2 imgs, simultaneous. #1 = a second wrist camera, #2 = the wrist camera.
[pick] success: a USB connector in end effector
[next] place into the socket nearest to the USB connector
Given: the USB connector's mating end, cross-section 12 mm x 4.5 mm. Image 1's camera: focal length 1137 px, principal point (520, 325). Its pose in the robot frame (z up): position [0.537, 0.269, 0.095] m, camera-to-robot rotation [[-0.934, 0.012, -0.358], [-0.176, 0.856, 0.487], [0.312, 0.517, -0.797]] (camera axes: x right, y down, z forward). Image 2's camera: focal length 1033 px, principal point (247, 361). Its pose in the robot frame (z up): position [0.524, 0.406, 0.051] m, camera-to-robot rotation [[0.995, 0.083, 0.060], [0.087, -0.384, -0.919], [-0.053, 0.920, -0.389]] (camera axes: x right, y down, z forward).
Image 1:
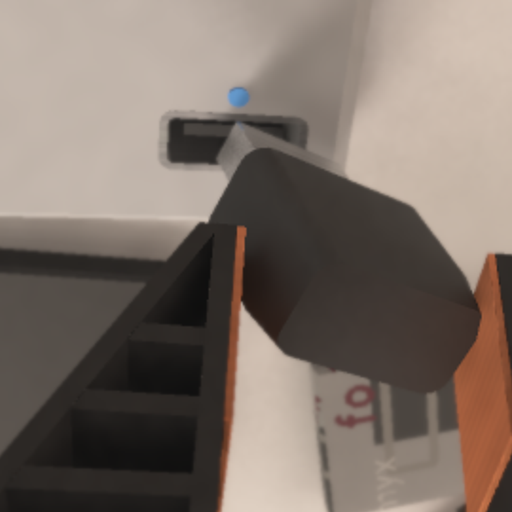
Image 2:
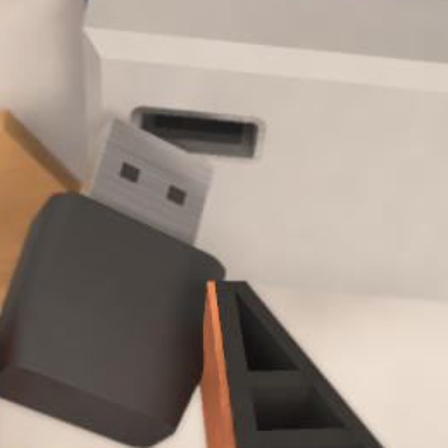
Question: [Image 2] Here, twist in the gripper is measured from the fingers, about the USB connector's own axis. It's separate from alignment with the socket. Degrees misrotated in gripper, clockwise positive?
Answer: +22.6°
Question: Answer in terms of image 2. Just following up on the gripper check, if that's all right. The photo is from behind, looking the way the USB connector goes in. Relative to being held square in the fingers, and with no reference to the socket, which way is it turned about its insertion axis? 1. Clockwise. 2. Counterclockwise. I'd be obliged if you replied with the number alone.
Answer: 1
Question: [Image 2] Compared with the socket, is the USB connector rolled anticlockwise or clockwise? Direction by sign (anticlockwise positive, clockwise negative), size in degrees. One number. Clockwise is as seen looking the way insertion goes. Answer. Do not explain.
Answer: -24.8
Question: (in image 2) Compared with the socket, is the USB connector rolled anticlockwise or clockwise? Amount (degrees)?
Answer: clockwise, 24.8°
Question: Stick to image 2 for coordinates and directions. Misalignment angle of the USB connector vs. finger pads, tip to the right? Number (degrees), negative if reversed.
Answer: 15.7
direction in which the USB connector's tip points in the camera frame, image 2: [0.19, -0.88, 0.44]
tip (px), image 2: (157, 150)
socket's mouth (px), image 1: (234, 143)
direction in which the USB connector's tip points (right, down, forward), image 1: [-0.43, -0.55, 0.71]
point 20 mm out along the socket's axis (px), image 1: (256, 271)
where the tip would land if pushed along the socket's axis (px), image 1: (275, 145)
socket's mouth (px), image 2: (197, 135)
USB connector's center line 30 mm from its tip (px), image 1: (383, 329)
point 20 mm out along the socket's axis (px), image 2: (184, 283)
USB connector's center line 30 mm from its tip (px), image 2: (83, 406)
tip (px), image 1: (279, 161)
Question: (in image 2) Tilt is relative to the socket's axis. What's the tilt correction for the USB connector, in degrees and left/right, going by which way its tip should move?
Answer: 7.8° left
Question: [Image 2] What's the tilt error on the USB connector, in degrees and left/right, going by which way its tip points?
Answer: 7.8° right
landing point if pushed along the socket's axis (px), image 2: (159, 131)
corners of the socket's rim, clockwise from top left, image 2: (138, 111), (259, 123), (254, 158), (137, 147)
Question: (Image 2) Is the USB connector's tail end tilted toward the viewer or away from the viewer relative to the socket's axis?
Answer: away
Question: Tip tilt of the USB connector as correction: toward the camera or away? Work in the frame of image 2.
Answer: As correction, the tip should be tilted 8.1° away from the camera.
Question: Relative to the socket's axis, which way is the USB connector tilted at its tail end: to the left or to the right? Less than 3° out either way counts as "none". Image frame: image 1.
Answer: right
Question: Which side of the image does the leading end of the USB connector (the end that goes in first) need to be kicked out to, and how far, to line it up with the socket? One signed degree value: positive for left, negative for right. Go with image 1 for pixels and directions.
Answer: -9.8°
